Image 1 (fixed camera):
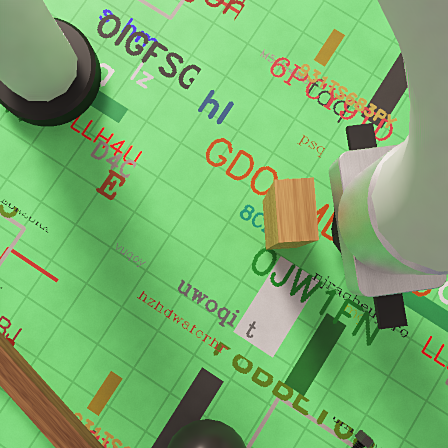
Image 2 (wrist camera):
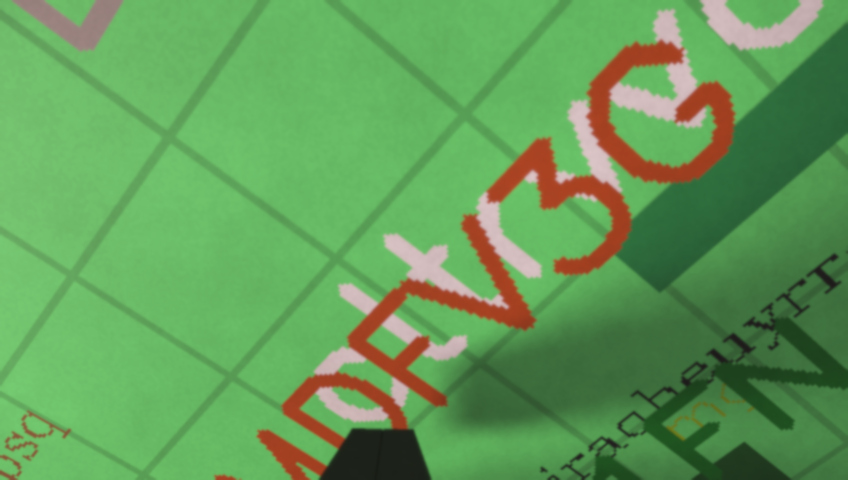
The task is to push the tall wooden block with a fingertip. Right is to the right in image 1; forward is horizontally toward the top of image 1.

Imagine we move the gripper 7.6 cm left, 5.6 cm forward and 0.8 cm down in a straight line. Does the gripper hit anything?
Yes.
